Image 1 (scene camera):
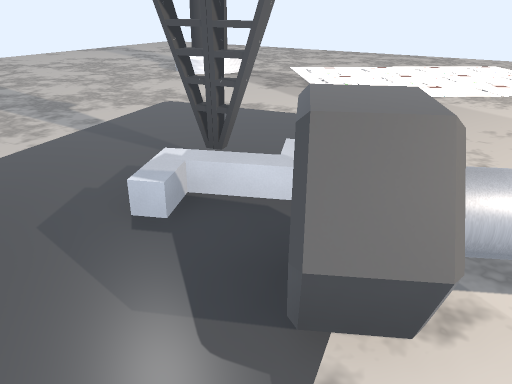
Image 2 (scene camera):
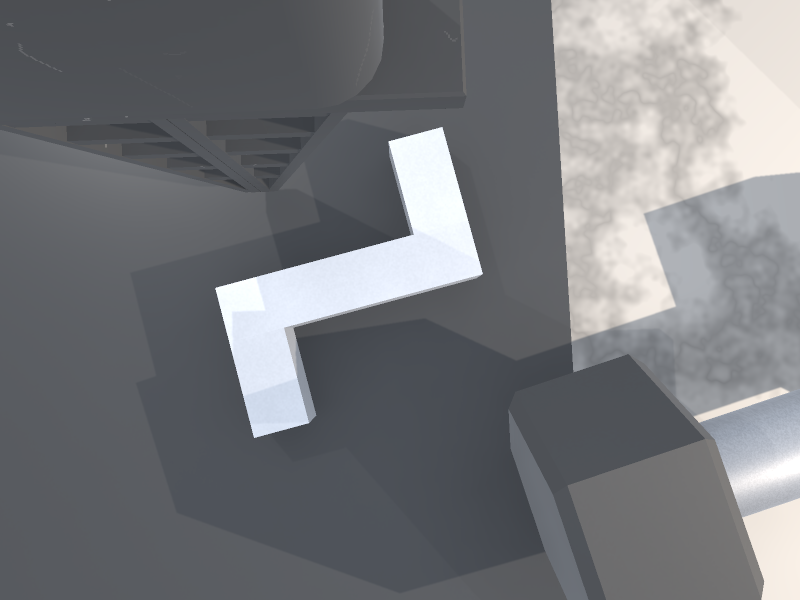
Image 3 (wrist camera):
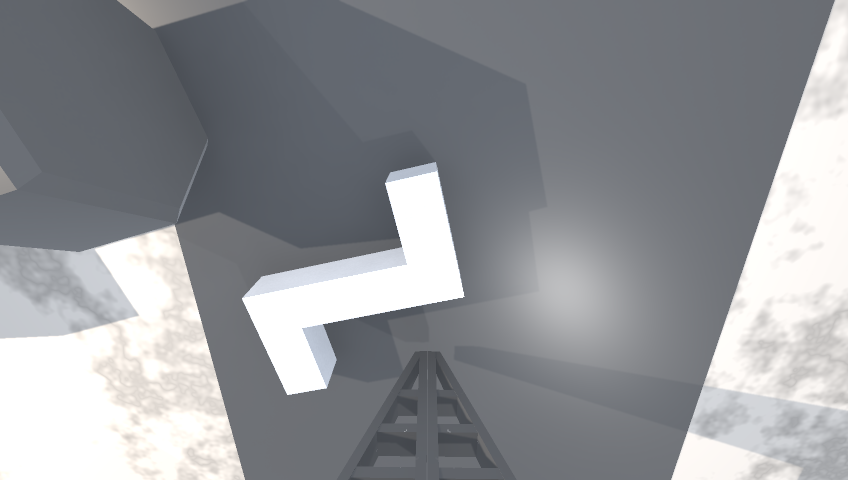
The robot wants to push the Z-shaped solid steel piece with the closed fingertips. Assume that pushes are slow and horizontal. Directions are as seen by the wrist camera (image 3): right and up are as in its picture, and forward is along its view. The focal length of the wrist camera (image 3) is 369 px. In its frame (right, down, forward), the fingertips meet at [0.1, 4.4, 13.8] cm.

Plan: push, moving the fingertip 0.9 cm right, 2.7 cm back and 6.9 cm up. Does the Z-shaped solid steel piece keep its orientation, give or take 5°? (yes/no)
no
